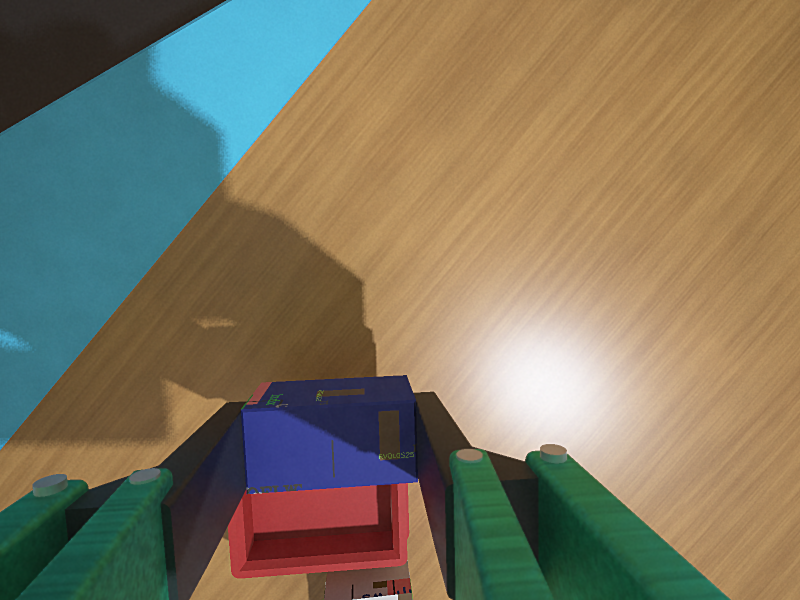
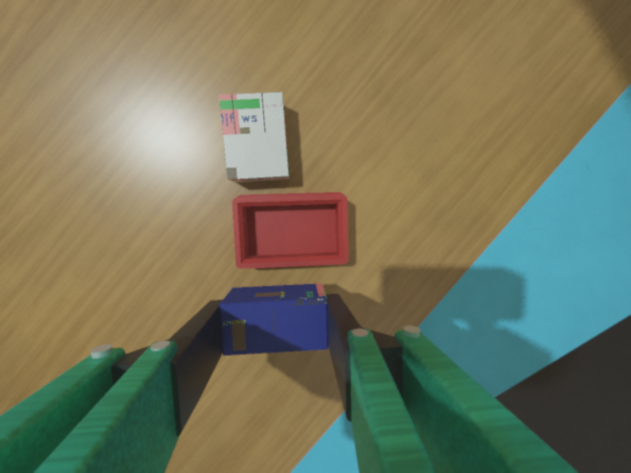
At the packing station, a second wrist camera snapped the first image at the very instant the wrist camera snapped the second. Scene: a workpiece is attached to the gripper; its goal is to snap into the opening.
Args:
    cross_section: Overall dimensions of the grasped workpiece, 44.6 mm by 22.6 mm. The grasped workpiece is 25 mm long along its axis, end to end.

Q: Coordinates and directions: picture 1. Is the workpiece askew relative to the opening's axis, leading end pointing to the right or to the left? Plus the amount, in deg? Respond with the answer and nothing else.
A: 0 degrees

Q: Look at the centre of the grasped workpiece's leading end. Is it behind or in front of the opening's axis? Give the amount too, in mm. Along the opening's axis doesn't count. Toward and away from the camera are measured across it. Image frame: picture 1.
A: 38.5 mm in front

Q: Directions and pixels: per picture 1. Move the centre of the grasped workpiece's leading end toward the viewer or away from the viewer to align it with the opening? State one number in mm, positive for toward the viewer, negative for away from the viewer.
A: -38.5
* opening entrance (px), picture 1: [318, 521]
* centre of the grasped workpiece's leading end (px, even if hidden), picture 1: [336, 413]
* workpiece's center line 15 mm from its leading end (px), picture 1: [333, 432]
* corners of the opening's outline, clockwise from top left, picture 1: [239, 486], [391, 476], [393, 553], [244, 565]
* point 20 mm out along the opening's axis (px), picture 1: [311, 562]
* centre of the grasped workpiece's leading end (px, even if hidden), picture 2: [278, 306]
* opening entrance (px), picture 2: [291, 231]
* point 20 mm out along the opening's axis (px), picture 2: [291, 235]
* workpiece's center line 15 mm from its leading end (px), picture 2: [276, 318]
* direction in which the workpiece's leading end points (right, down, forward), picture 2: [-0.07, -0.10, 0.99]
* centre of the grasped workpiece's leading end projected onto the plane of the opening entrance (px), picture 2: [279, 303]
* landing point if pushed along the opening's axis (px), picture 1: [337, 408]

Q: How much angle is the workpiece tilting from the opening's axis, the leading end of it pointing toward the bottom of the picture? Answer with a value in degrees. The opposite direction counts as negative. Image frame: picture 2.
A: 0
